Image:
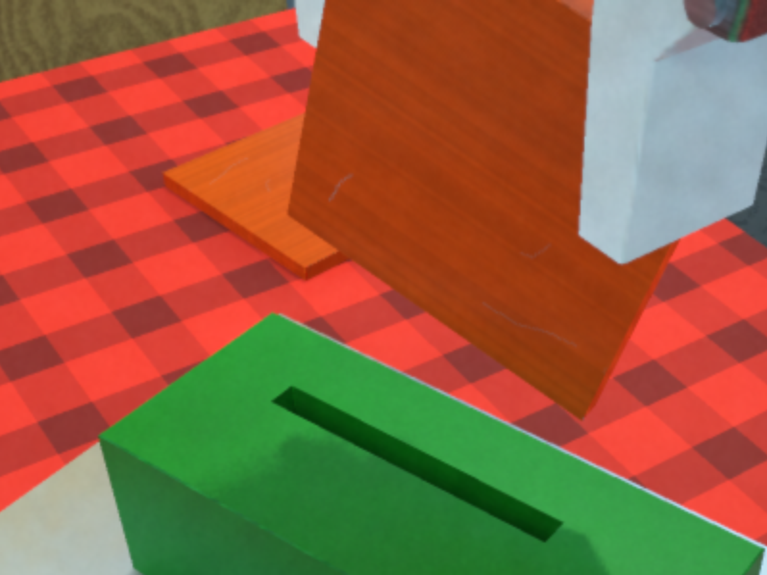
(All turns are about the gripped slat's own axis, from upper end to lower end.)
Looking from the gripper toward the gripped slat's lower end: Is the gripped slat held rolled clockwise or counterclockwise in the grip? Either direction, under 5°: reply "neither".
Counterclockwise

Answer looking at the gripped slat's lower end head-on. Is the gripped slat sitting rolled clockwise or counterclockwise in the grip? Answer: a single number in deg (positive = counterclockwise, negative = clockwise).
-21

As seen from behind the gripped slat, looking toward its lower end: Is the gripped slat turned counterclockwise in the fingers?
Yes

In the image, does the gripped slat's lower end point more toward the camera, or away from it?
Away

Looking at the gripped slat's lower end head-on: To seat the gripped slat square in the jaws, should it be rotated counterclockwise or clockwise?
Counterclockwise
